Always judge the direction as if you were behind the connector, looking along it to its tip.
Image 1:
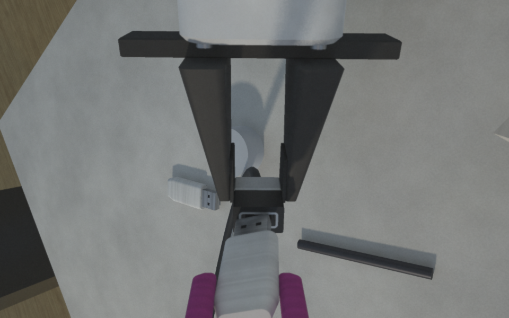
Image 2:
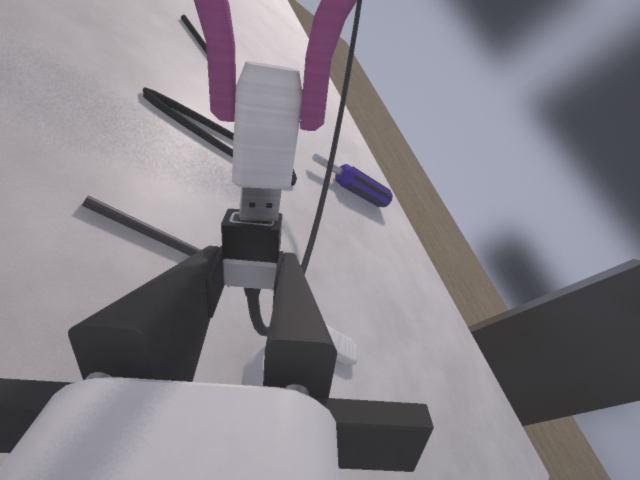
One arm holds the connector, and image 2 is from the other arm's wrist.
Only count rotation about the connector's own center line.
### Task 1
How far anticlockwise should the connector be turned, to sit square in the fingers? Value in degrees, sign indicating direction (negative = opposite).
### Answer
-15
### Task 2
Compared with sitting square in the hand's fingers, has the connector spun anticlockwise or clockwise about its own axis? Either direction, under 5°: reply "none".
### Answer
Anticlockwise
